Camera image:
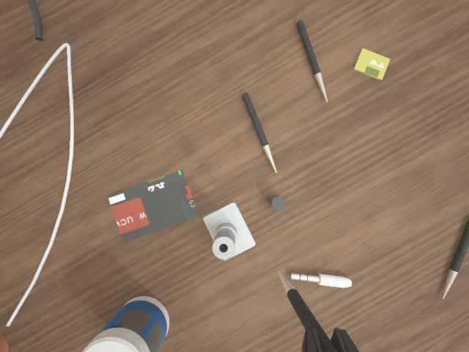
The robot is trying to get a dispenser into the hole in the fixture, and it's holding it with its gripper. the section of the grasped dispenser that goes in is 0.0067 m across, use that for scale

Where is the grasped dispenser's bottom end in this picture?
(279, 272)
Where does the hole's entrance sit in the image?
(223, 248)
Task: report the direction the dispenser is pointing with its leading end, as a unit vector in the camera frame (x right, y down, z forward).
[-0.07, -0.02, 1.00]
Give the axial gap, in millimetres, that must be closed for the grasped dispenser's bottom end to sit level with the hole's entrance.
Can't tell exactly from this far: about 1 to 22 mm. A closer look would help.
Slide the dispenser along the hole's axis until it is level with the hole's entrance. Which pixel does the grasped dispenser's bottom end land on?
(275, 263)
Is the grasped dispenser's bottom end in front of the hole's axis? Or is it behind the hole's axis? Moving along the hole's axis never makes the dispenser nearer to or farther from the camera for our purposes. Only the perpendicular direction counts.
behind
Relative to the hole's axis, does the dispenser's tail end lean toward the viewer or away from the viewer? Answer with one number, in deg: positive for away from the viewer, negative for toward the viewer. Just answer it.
2.6
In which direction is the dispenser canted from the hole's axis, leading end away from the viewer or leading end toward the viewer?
toward
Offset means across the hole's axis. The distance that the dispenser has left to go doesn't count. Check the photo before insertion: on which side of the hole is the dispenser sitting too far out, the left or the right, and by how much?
The right, 41 mm
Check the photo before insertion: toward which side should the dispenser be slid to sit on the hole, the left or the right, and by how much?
The left, 41 mm
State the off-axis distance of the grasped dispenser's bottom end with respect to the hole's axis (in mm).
45
